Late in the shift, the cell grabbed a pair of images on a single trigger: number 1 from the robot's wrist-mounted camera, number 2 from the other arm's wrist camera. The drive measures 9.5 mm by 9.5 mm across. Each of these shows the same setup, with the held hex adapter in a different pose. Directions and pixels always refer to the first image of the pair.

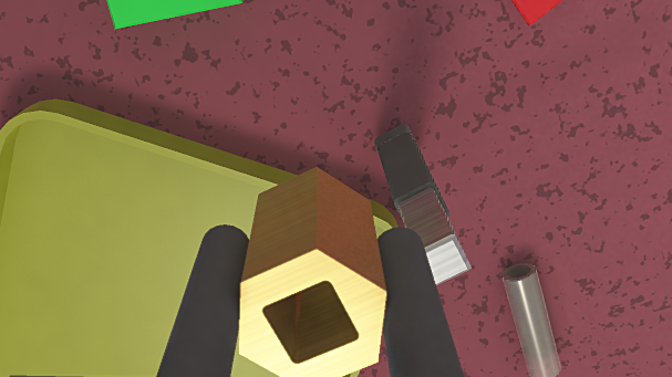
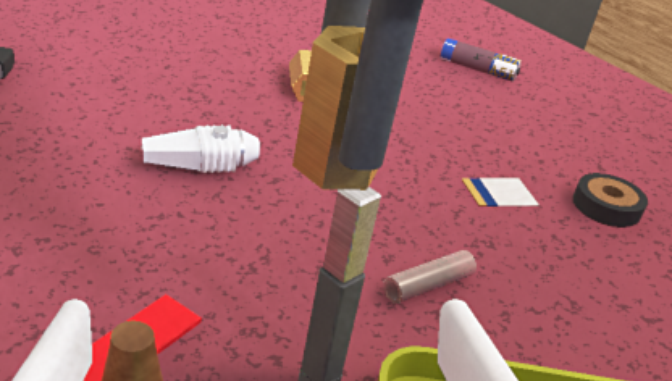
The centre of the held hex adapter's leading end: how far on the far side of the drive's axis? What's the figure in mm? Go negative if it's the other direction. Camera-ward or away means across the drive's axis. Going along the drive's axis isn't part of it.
-26.5
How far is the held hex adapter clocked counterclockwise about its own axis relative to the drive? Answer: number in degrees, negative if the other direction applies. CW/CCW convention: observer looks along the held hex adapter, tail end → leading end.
-3
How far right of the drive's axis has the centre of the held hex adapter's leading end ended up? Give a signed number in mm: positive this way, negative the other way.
-22.1
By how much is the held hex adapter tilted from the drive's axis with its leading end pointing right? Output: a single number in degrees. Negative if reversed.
1
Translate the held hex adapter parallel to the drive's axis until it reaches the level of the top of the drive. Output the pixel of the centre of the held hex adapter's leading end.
(310, 174)

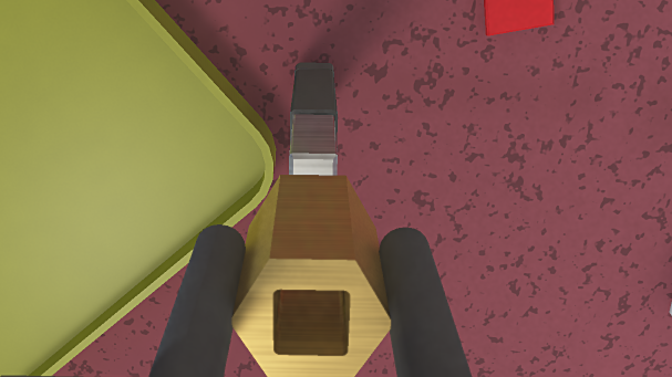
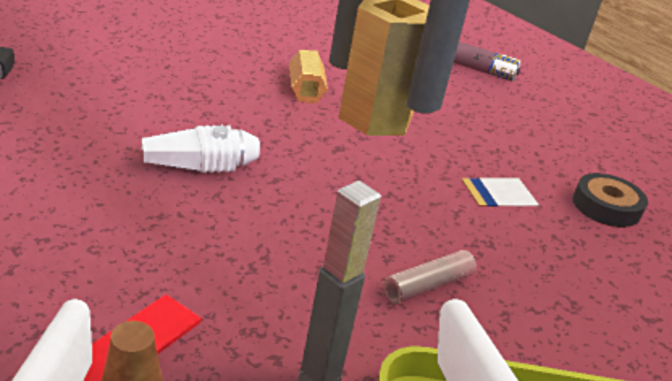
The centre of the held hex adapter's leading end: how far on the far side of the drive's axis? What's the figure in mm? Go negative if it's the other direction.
0.0
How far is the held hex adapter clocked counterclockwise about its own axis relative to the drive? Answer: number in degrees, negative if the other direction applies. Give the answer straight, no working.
0
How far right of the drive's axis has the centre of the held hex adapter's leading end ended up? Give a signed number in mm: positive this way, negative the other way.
0.0
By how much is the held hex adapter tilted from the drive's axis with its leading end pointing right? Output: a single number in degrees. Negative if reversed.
0
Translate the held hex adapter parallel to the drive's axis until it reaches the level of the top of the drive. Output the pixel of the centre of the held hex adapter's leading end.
(312, 178)

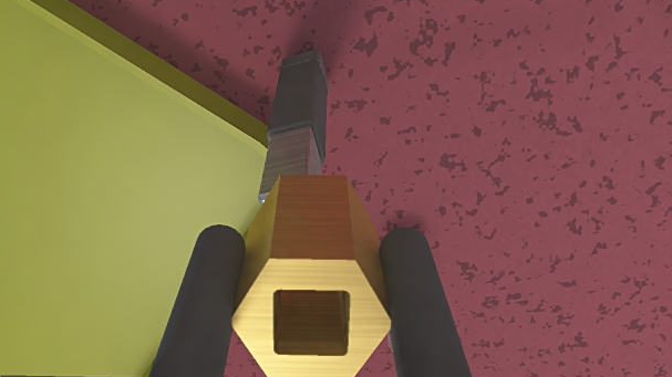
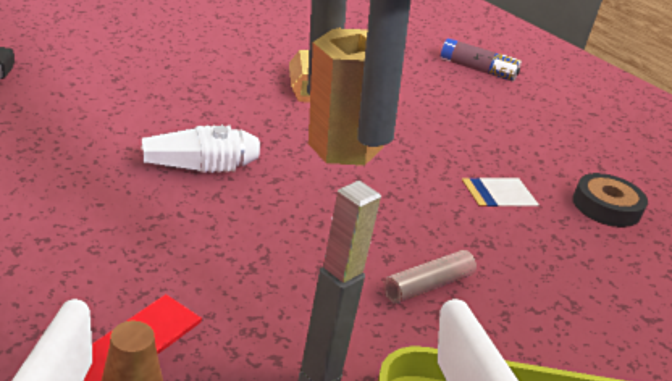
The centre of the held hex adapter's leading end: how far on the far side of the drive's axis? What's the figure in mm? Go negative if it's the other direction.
-4.9
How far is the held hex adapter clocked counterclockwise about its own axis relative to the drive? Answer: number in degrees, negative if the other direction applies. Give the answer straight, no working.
-15
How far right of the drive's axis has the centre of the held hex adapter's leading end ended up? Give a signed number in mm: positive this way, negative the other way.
4.5
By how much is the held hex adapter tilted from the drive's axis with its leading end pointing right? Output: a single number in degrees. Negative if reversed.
-1
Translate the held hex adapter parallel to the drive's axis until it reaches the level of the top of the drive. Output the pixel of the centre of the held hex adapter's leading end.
(314, 192)
